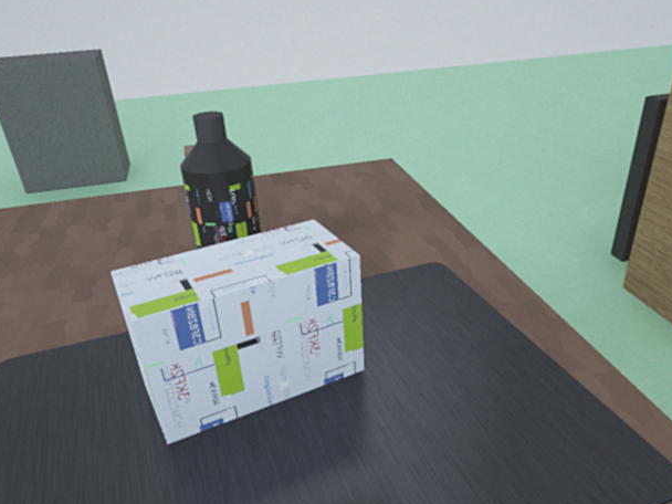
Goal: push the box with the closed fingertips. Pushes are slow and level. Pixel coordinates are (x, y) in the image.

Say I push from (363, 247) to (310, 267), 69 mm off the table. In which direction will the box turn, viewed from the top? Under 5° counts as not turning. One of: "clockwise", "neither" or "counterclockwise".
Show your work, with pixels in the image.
In the image, it goes mostly left.
The center of mass is at (245, 323). Projected to the push's height, it's at (241, 298).
The push's line passes through the center of mass.
Pushing left, through the center of mass, slides it with almost no turn.
Answer: neither
